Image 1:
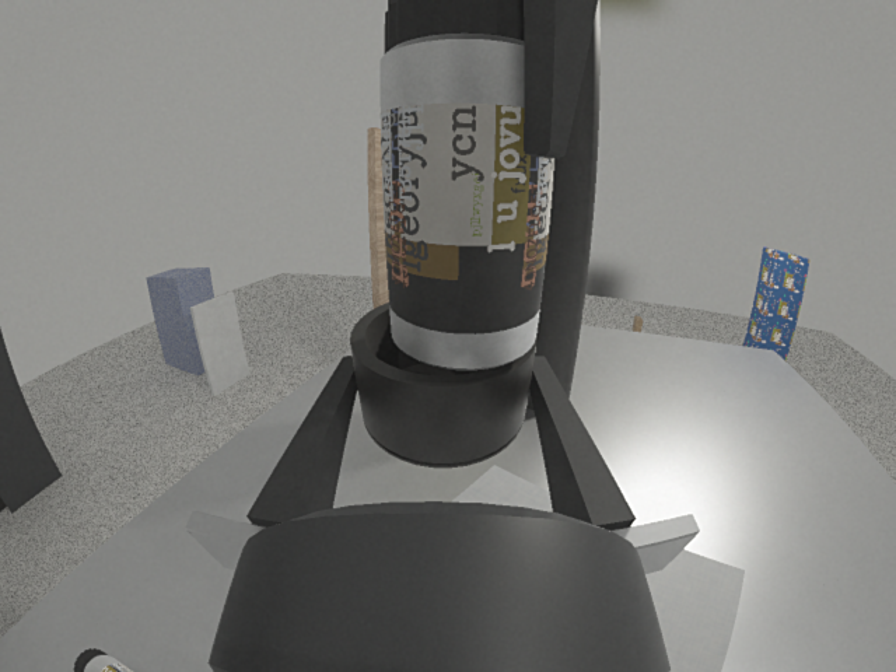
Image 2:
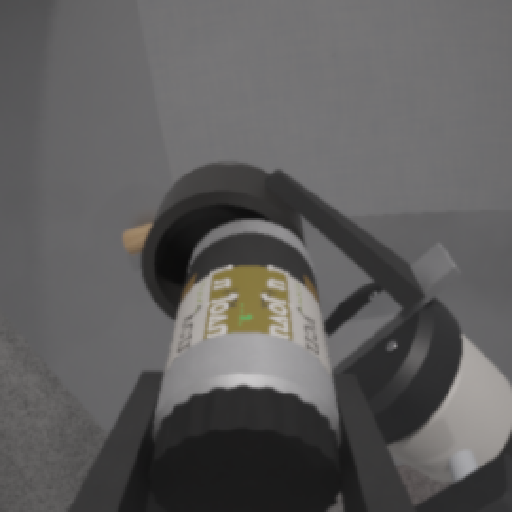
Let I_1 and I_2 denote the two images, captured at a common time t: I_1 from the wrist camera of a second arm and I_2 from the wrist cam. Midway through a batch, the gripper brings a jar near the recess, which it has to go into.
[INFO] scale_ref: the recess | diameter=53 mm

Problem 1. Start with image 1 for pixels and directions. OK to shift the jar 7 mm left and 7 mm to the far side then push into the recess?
Yes. It's already straight, so go ahead.
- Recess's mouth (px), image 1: (443, 329)
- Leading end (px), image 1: (463, 332)
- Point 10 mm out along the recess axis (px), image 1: (443, 302)
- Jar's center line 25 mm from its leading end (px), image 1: (465, 256)
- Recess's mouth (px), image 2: (224, 270)
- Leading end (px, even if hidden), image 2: (251, 273)
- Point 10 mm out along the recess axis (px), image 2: (222, 283)
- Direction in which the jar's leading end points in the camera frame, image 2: [0.02, -0.62, 0.79]
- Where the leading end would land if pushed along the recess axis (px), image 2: (251, 269)
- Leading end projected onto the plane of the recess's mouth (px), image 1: (463, 340)
